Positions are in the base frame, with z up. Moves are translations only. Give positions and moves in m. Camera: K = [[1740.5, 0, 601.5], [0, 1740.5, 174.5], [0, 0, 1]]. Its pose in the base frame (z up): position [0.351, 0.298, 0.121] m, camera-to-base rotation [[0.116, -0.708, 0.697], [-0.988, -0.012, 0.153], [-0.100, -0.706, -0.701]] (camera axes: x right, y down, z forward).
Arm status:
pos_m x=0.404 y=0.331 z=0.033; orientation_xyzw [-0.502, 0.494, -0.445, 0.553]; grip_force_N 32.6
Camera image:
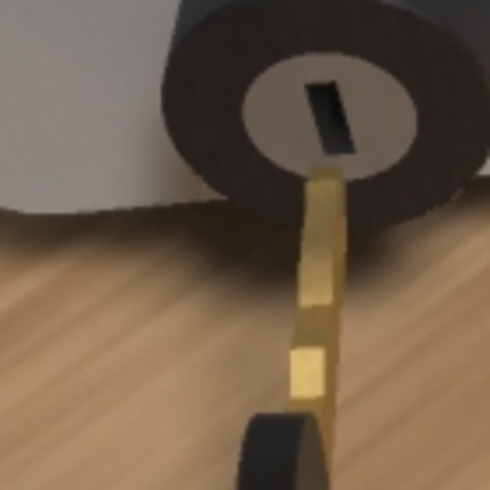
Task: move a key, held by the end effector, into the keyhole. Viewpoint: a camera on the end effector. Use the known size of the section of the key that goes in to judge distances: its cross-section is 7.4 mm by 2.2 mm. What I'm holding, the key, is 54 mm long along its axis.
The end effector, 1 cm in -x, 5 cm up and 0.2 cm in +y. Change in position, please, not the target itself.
x=-0.010 y=0.002 z=0.050
